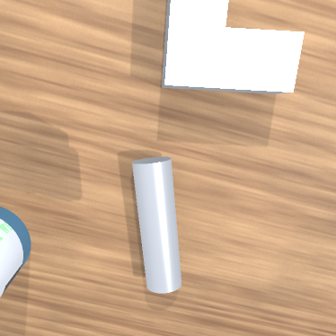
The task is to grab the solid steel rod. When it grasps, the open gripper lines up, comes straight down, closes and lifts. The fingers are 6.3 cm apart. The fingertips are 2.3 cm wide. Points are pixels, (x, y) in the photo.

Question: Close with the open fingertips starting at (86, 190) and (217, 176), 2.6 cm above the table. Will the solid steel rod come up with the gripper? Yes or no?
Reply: No
